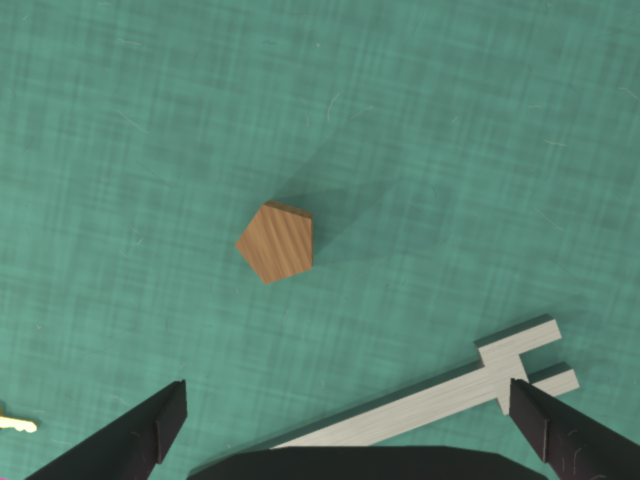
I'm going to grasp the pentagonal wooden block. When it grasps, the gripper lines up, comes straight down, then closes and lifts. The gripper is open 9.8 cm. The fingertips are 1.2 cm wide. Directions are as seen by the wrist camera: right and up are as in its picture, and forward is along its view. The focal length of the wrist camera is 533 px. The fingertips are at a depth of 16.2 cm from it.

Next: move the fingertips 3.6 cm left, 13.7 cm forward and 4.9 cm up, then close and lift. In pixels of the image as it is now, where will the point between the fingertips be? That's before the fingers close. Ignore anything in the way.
[271, 238]

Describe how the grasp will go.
The fingers miss it, and close on air.
